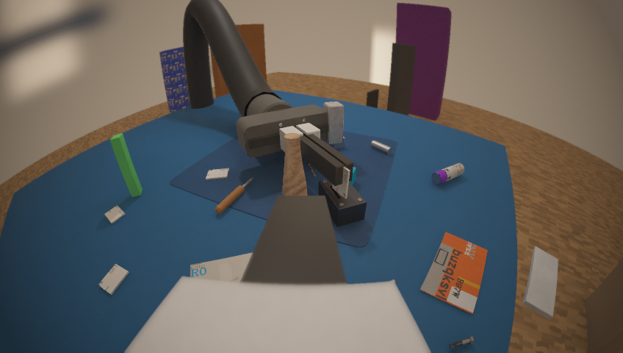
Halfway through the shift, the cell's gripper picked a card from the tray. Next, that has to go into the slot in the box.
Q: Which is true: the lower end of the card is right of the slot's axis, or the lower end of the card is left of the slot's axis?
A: Right
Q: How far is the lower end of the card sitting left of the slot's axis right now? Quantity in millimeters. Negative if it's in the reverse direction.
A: -4.6
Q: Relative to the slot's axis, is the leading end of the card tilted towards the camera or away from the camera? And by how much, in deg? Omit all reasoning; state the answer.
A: 4 degrees towards
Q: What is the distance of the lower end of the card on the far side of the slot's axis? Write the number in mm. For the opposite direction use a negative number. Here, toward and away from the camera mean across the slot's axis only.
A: -8.1
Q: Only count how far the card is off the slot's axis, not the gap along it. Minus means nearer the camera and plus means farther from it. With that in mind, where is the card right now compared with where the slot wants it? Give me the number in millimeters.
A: -8.1 mm
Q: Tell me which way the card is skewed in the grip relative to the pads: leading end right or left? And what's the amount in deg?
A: Hard to tell from this view: probably between 23 degrees left and 7 degrees right. I'd look again from closer, or from another side.
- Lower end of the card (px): [339, 193]
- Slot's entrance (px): [335, 191]
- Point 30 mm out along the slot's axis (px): [336, 167]
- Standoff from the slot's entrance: 4.2 mm
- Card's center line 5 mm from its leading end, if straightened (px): [339, 189]
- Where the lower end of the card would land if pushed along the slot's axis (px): [339, 196]
